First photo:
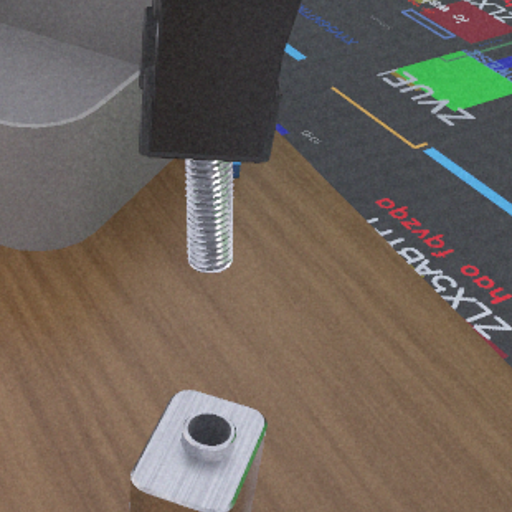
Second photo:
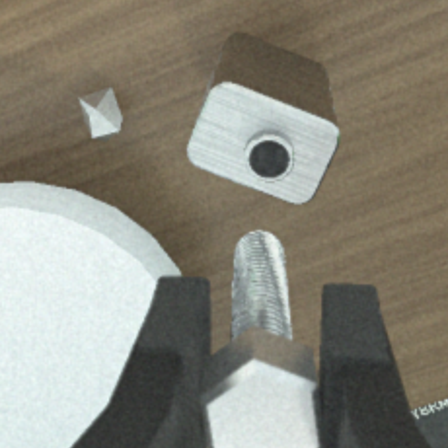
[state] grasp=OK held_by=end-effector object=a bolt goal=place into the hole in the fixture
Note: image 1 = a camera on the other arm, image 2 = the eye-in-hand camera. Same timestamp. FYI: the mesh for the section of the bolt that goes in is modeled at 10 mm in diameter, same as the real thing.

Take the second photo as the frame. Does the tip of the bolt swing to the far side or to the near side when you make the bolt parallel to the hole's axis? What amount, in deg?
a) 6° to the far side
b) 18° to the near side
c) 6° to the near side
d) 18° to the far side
c
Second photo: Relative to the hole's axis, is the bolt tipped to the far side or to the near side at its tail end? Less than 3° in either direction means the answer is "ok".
near side
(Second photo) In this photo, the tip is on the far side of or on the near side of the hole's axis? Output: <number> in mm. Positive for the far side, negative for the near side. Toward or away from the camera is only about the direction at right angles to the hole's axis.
-5
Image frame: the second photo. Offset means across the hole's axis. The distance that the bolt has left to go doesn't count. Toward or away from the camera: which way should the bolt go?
Away from the camera
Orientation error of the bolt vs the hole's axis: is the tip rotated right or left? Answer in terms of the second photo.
left
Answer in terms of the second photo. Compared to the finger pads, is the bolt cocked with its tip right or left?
left
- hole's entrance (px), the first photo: (209, 429)
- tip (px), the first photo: (210, 261)
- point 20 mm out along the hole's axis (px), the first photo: (216, 374)
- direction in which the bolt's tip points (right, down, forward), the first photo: [0.09, 0.74, 0.67]
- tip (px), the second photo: (259, 252)
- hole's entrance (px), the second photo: (269, 159)
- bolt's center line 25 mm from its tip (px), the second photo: (260, 321)
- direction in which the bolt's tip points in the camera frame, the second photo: [0.02, -0.16, 0.99]
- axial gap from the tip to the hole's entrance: 56 mm
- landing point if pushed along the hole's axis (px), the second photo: (266, 142)
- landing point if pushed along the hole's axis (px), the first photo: (190, 431)
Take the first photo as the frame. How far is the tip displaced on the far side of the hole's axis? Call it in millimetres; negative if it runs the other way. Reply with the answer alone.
-2
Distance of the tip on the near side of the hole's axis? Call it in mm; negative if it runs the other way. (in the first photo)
2
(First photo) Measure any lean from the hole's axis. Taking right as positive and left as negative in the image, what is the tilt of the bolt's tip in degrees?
6°
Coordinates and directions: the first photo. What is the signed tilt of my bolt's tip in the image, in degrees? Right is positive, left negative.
6°
